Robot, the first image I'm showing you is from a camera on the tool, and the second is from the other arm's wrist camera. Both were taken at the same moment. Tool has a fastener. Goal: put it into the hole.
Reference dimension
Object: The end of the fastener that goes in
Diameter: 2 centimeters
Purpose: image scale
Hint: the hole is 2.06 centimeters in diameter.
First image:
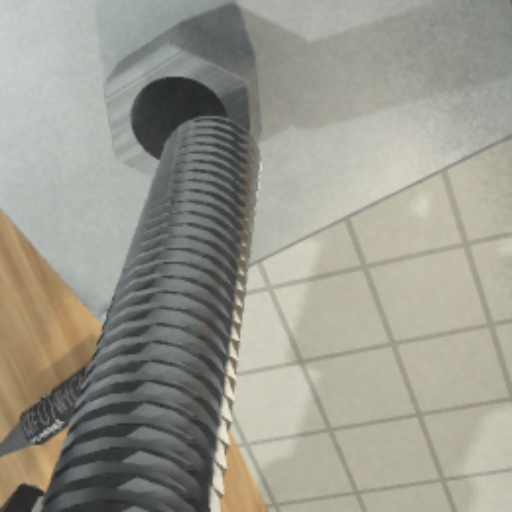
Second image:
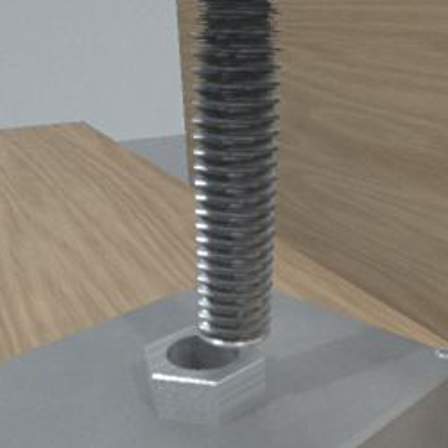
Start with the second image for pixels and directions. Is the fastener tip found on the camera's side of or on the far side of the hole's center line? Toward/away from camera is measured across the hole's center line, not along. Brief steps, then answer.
The second image: leading end at [233, 332], hole at [203, 351]
The first image: leading end at [212, 157], hole at [179, 122]
Let g be the gap along the axis, d the offset away from the second image's camera, and s the offset to the right in the second image
s ≈ 8.4 mm
In the second image it looks 4.6 mm out along the axis: 0.88 g + 0.48 d - 0.01 s = 4.6
In the first image it looks 3.7 mm out along the axis: 0.48 g - 0.84 d - 0.25 s = 3.7
Solving: g = 6.9 mm, d = -2.9 mm
So: Camera's side
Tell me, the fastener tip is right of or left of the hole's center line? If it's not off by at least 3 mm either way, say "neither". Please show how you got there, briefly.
Leading end at [233, 332], hole at [203, 351]
Gap along the axis ≈ 7.0 mm
Pushed straight in, it lands at [234, 355]
Its miss has a component of 30.9 px right
Scale that way ≈ 3.66 px/mm
Offset = 30.9 / 3.66 = 8.4 mm
So: Right
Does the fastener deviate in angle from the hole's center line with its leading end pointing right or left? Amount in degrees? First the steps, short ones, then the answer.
Leading end at [233, 332]
50 mm back along its center line: [236, 133]
If it were straight, that would be at [225, 133]
The difference has a component of 10.5 px right
At about 4.46 px/mm, that's 10.5 / 4.46 = 2.4 mm
Its rear end leans asin(2.4 / 50) = 3° that way, so its leading end points left
So: 3° left
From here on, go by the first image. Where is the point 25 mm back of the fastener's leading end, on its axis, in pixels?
[196, 227]
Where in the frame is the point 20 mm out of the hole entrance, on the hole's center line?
[158, 169]
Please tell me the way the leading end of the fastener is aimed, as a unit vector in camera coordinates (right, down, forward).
[0.08, -0.44, 0.89]
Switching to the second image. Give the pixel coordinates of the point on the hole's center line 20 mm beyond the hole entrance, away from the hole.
[198, 283]
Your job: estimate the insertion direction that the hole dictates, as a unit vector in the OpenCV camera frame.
[0.02, 0.85, 0.52]
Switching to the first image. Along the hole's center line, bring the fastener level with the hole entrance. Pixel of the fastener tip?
[217, 141]
